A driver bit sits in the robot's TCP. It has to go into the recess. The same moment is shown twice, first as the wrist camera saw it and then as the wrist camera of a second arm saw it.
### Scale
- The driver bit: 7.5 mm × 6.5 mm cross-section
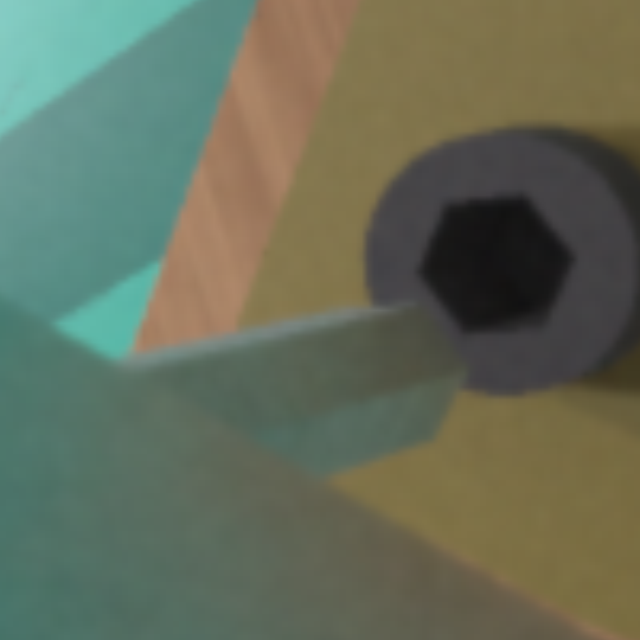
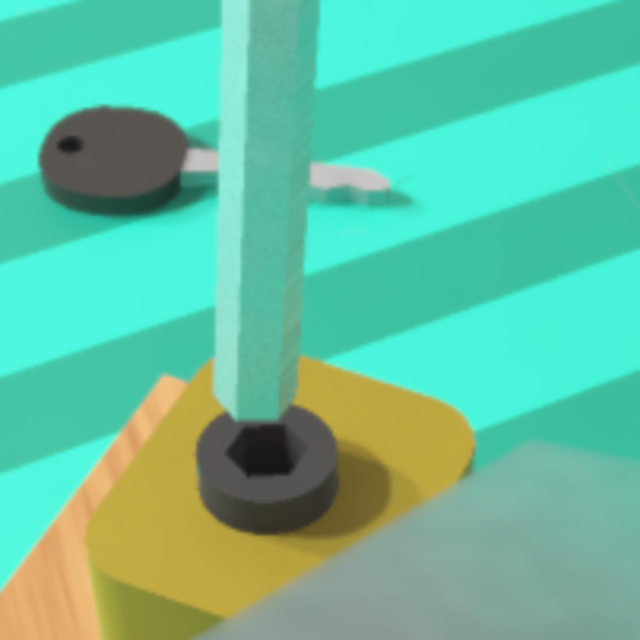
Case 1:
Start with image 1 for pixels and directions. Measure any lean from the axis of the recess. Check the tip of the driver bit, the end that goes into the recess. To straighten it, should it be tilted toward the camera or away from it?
Toward the camera
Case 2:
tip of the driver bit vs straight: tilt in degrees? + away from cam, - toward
+5°
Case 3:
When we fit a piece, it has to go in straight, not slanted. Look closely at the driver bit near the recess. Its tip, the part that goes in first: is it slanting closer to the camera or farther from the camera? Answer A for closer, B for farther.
B
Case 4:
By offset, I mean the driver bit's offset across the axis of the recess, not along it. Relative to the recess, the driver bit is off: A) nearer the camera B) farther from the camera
B
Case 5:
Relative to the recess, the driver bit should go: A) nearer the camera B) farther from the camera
A
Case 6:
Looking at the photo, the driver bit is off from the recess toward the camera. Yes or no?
No
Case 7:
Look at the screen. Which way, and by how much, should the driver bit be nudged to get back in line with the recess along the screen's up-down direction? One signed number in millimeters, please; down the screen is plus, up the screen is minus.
-4 mm
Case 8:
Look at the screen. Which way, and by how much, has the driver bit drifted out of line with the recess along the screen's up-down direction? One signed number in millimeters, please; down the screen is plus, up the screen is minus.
+4 mm
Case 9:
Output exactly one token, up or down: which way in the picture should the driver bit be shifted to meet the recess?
up
